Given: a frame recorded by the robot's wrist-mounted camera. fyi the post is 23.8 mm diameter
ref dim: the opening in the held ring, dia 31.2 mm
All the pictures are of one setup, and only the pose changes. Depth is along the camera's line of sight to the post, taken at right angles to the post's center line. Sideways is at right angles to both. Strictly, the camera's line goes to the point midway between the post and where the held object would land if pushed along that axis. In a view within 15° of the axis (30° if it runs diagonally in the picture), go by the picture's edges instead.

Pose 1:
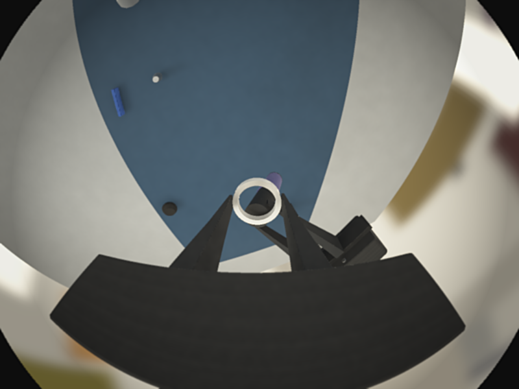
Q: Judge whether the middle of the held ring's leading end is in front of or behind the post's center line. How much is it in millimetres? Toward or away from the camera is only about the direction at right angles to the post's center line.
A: 16 mm in front
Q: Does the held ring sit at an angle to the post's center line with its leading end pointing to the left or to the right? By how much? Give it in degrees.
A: 11° left
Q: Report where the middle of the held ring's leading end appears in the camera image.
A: (257, 200)
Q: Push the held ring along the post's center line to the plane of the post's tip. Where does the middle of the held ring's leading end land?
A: (258, 198)

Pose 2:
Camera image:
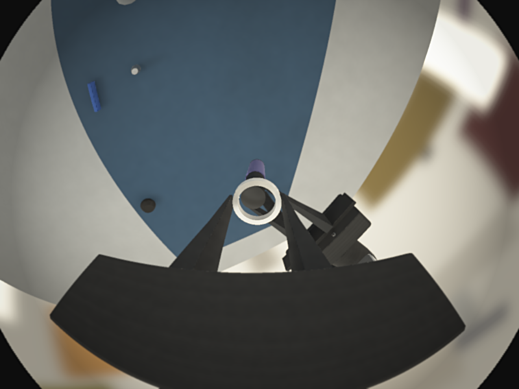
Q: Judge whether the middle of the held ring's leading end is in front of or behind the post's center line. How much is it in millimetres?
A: 6 mm in front
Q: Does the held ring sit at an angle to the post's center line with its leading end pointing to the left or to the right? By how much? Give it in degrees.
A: 0°
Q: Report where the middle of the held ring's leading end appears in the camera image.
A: (257, 200)
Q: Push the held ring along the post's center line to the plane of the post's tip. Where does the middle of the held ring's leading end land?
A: (257, 192)

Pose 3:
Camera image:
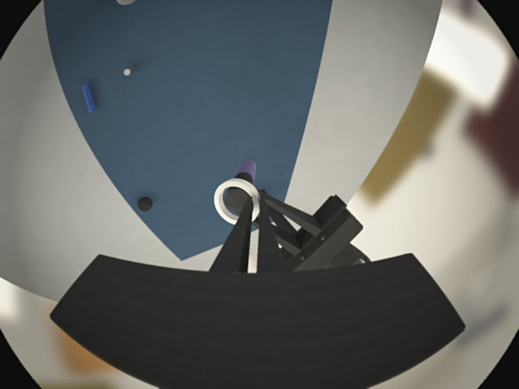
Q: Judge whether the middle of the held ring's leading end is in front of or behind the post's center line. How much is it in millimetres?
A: 7 mm in front
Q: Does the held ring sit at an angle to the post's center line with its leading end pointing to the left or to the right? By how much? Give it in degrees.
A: 13° right
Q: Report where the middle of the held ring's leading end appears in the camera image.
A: (238, 200)
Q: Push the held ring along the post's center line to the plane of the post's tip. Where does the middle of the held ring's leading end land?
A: (240, 194)

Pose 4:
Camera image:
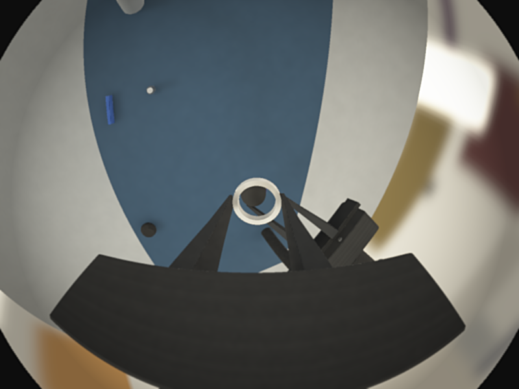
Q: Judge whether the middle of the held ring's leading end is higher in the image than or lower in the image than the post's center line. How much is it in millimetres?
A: 4 mm lower
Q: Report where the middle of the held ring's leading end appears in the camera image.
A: (257, 200)
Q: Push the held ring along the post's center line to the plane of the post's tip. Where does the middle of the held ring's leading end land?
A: (258, 197)

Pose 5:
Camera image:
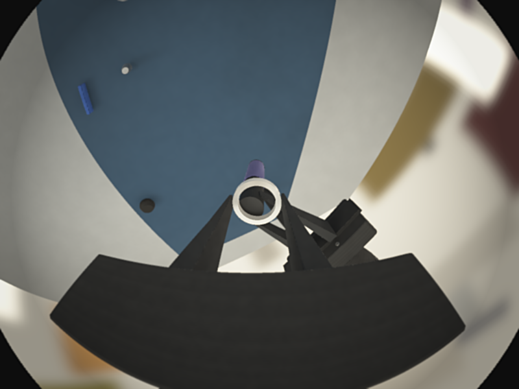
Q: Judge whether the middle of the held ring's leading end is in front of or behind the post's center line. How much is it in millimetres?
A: 10 mm in front
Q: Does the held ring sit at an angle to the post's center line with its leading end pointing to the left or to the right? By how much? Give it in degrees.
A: 0°
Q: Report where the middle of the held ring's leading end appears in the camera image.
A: (257, 200)
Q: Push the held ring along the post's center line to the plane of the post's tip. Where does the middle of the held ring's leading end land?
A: (257, 199)

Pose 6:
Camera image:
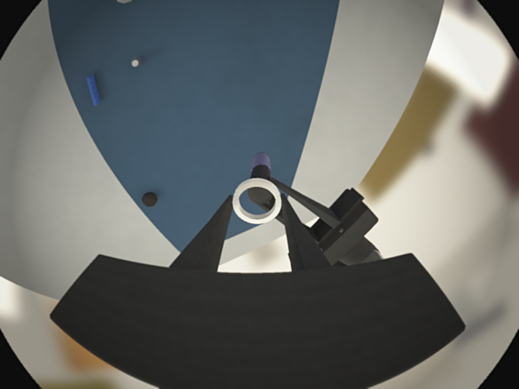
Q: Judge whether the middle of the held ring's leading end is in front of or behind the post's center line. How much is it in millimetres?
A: 0 mm
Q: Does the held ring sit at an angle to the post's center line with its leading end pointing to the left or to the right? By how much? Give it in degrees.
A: 0°
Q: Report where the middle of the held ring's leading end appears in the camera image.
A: (257, 199)
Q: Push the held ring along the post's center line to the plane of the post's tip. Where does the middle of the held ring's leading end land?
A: (257, 192)

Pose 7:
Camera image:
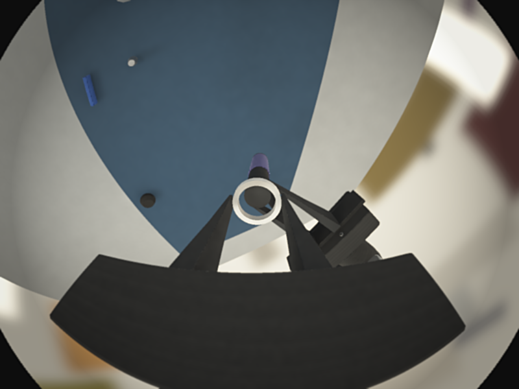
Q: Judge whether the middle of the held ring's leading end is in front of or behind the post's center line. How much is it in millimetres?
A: 0 mm
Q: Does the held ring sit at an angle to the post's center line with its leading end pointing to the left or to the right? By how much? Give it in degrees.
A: 0°
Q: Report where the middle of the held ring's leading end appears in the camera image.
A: (257, 200)
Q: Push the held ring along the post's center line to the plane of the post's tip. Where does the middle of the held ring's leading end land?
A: (257, 196)

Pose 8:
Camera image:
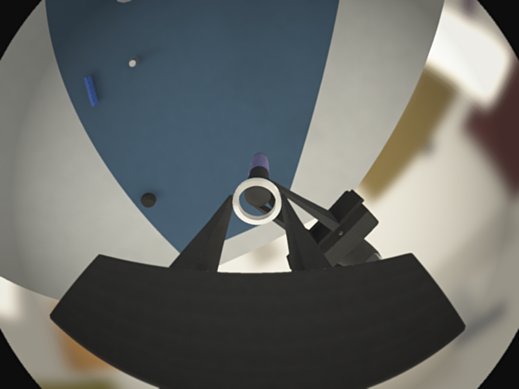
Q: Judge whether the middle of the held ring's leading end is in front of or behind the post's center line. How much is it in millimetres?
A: 0 mm
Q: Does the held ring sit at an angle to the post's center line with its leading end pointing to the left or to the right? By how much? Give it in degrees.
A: 0°
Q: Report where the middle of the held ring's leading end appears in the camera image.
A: (257, 200)
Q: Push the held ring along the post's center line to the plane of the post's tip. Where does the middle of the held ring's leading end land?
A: (257, 195)
